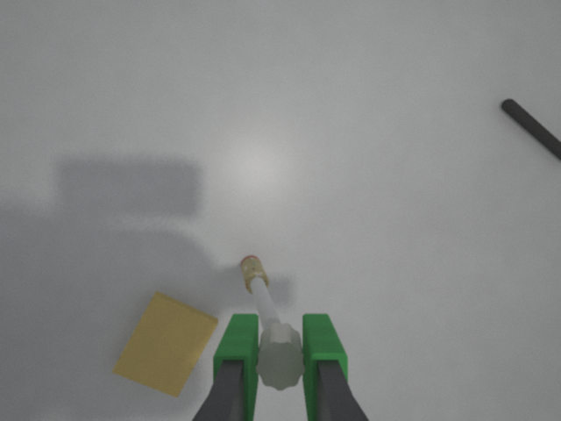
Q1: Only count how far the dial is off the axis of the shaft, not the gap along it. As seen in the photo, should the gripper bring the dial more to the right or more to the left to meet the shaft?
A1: It should bring it more to the left.
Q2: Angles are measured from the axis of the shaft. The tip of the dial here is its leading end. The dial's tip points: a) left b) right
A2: b
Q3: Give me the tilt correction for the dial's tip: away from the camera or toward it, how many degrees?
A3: Toward the camera, 9°
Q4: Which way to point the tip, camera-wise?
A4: Toward the camera.
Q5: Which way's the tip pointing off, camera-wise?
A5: Away from the camera.
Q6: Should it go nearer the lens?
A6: No
